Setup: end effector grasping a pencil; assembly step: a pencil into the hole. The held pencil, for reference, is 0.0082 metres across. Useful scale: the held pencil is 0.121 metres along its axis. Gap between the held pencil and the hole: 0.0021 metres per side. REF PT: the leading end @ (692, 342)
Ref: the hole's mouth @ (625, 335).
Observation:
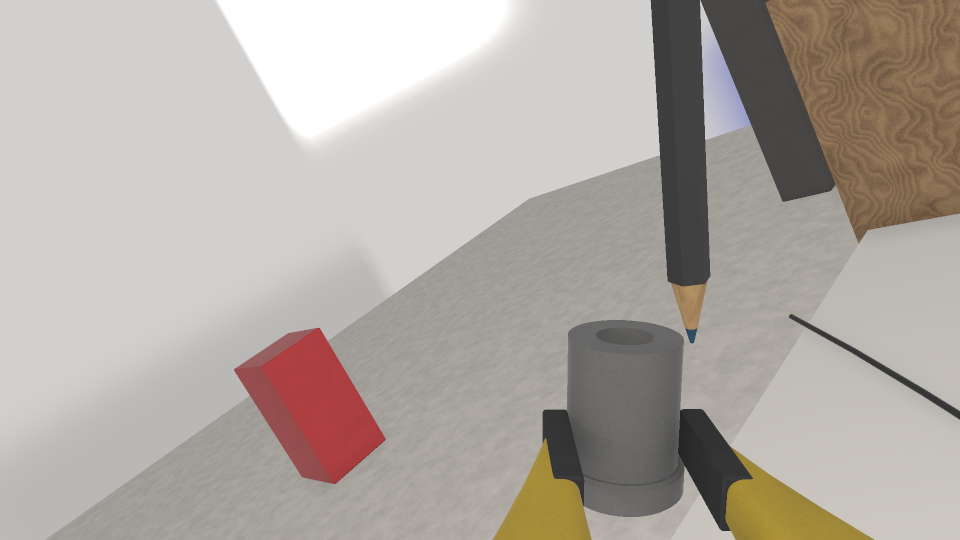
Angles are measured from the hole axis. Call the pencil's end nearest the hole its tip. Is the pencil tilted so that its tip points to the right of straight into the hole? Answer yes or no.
yes
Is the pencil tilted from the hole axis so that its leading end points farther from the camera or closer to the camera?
farther
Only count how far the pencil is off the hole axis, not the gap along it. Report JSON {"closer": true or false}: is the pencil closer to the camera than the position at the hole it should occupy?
{"closer": true}
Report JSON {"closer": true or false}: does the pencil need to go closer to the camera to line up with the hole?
{"closer": false}
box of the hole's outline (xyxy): [595, 327, 655, 345]
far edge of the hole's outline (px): (626, 327)
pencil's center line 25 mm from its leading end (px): (686, 222)
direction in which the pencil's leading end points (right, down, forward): [0.15, 0.93, 0.33]
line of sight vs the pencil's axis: 63.4°
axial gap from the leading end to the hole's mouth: 1 mm
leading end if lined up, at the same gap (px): (625, 331)
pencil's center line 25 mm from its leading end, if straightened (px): (699, 218)
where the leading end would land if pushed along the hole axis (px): (691, 347)
